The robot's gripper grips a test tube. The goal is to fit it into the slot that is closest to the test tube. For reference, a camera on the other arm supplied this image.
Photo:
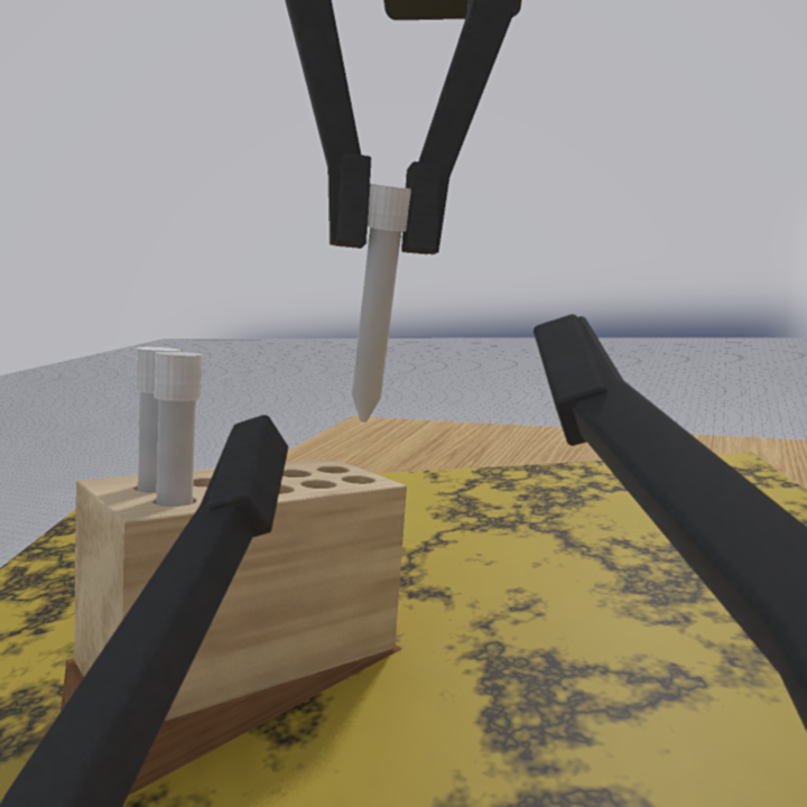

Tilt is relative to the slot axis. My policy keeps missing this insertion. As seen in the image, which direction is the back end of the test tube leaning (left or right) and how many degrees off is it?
Right, 2.7 degrees
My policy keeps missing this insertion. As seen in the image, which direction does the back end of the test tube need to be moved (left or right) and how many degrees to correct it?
Left, 2.7 degrees
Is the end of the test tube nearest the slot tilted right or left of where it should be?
left
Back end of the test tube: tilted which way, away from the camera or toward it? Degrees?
Toward the camera, 10.9°
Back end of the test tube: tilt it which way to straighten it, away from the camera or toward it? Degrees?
Away from the camera, 10.9°
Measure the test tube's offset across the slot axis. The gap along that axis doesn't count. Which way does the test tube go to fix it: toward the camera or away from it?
Away from the camera, 5.0 mm.
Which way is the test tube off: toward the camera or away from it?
Toward the camera, 5.0 mm.
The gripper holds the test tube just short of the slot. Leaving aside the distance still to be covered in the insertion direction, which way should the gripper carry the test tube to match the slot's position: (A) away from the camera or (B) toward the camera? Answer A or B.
A
